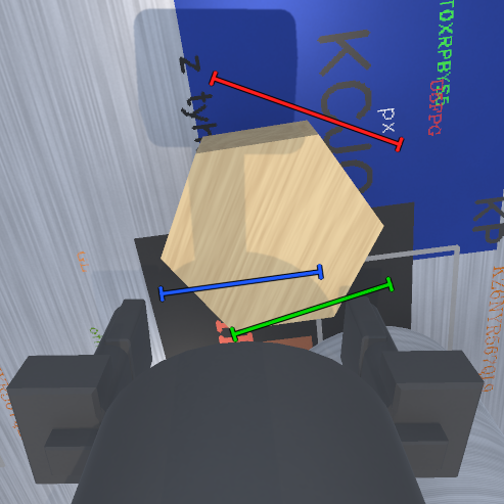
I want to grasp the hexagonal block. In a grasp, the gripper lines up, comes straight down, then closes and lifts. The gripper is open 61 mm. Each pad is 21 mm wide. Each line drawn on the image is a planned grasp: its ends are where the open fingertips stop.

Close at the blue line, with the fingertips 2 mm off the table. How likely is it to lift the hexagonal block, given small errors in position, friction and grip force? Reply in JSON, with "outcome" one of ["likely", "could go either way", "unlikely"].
{"outcome": "unlikely"}
